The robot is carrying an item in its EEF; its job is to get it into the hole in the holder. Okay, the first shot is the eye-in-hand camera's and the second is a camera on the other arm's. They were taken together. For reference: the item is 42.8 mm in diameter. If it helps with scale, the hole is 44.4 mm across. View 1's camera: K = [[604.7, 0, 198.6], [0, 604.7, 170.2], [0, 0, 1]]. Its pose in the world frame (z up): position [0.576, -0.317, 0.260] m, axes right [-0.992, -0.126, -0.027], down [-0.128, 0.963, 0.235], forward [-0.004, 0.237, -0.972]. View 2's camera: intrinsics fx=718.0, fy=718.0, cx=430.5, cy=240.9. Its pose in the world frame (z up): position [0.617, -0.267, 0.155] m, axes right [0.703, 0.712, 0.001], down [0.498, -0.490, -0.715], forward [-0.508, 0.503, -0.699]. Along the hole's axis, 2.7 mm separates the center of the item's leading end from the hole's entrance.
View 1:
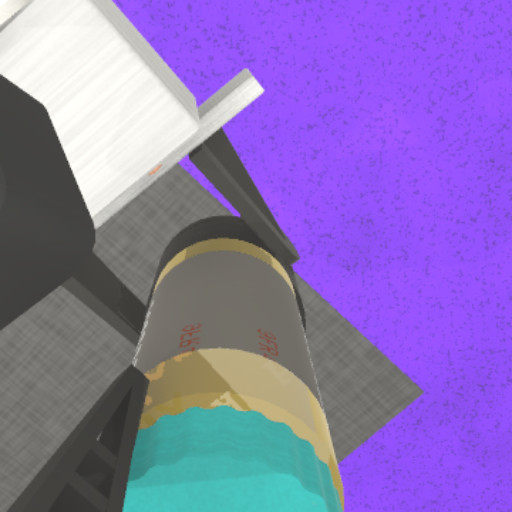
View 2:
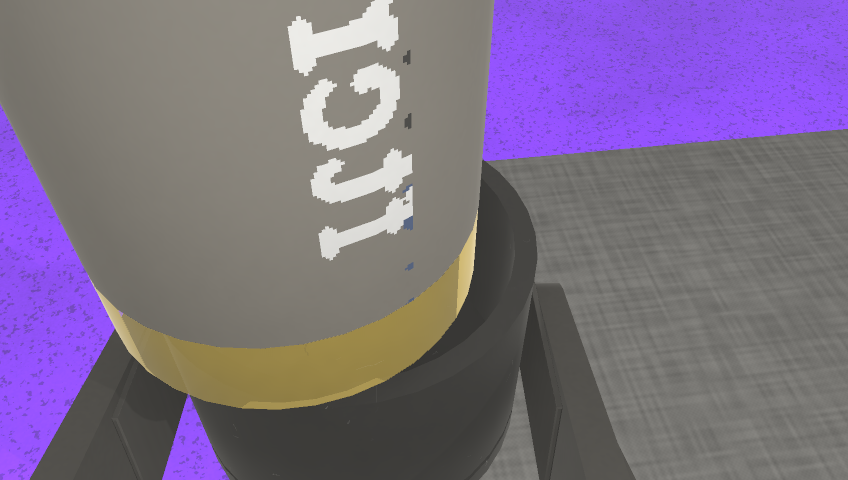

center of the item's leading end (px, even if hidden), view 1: [224, 303]
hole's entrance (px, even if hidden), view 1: [224, 324]
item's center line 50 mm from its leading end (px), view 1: [221, 399]
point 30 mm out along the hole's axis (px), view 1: [223, 378]
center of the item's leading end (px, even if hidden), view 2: [297, 263]
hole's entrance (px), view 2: [345, 239]
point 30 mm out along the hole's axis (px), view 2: [322, 32]
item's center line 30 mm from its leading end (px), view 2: [256, 44]
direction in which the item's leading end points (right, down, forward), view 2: [-0.01, 0.69, 0.72]
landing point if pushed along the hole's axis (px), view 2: [300, 277]
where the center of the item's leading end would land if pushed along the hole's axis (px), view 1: [224, 299]
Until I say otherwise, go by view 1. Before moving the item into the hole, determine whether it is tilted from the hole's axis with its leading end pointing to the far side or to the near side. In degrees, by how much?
0.0 degrees
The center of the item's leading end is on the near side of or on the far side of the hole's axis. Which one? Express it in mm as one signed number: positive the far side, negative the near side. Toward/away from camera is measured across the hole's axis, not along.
-8.5
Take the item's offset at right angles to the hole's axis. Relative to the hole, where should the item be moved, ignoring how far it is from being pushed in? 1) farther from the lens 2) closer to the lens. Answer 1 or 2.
1
